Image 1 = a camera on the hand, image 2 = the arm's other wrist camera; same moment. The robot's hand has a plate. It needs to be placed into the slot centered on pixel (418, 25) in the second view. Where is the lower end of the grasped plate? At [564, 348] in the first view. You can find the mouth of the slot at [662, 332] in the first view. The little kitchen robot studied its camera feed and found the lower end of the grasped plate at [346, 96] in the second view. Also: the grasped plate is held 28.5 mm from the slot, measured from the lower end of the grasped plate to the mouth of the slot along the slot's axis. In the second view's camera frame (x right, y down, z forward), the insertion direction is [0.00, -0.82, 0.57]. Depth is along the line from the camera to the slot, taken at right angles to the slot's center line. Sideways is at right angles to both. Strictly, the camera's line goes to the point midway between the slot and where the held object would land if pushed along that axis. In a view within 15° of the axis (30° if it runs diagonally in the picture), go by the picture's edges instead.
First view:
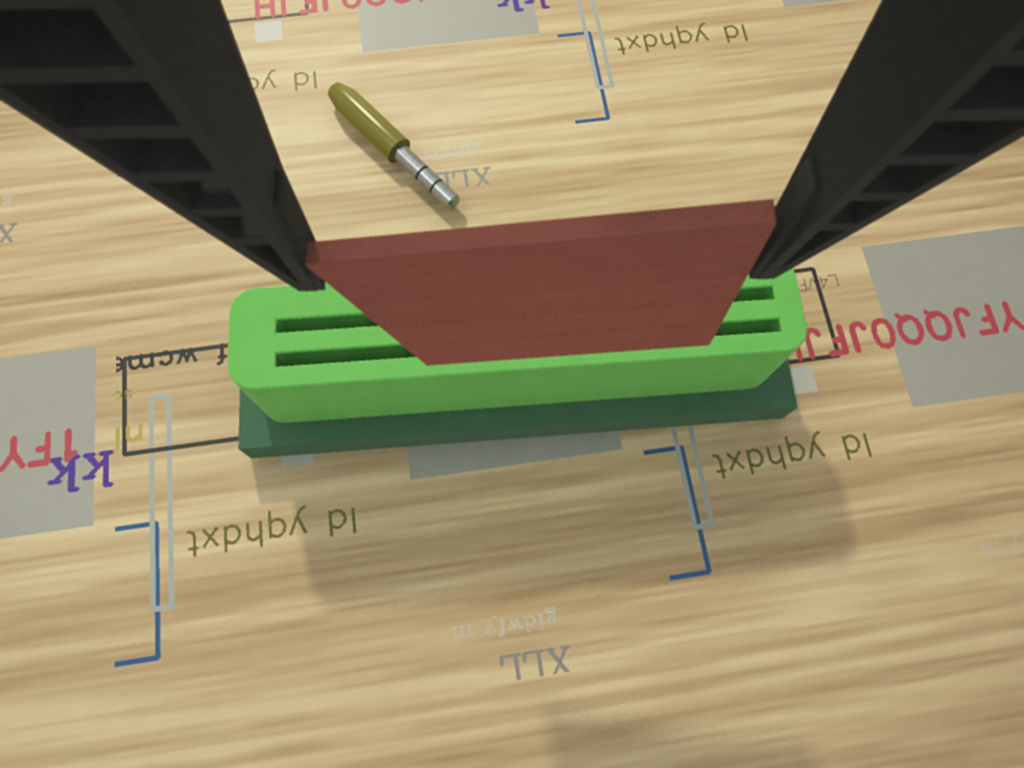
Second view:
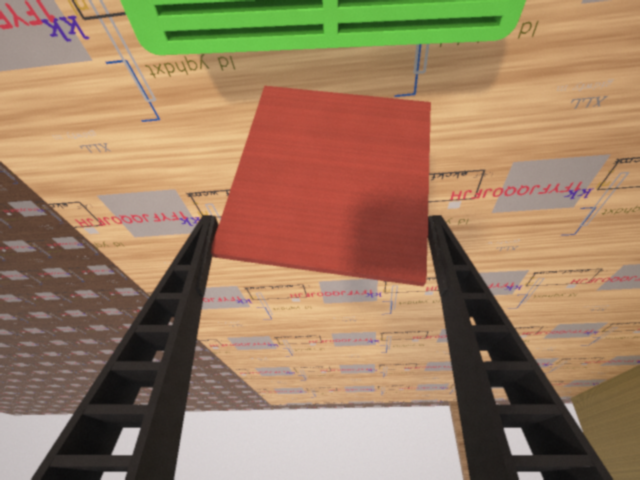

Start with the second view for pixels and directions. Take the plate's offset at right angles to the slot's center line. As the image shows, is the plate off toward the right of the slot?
No
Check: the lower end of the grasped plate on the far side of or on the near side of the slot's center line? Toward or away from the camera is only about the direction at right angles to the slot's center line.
Far side
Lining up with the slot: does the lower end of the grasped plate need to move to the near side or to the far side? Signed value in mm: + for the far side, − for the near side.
-4.5
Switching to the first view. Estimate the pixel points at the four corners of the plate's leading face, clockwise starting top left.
[426, 351], [708, 330], [709, 345], [427, 366]
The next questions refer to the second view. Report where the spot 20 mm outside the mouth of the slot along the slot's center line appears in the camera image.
[426, 49]
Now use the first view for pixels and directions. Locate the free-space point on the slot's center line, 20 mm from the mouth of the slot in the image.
[678, 303]
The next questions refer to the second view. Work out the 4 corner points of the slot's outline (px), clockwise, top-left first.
[338, 23], [502, 16], [499, 26], [338, 33]
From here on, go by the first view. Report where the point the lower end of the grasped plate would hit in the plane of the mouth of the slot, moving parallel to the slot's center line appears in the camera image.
[556, 385]
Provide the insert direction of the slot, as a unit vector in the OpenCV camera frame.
[-0.02, 0.31, 0.95]
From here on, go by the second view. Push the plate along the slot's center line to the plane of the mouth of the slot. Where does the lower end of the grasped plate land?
[343, 59]
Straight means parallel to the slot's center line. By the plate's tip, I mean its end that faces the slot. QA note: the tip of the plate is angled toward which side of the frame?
Right
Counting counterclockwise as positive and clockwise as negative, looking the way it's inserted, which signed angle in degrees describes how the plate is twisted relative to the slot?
-2.5°
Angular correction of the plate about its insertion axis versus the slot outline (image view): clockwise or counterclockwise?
counterclockwise
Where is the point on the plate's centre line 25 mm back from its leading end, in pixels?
[337, 143]
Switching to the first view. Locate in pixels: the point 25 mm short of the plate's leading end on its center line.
[557, 322]
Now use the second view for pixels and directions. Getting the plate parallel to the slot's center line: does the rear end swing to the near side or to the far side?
Near side
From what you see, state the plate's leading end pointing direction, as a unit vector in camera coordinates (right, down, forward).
[0.15, -0.88, 0.45]
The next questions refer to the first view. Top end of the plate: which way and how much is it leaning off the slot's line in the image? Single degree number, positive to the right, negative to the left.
-4.6°
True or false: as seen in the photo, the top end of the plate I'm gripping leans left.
True
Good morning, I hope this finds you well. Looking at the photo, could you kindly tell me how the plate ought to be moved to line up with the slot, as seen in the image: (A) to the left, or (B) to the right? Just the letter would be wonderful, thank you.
B
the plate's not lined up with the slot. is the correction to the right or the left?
to the right
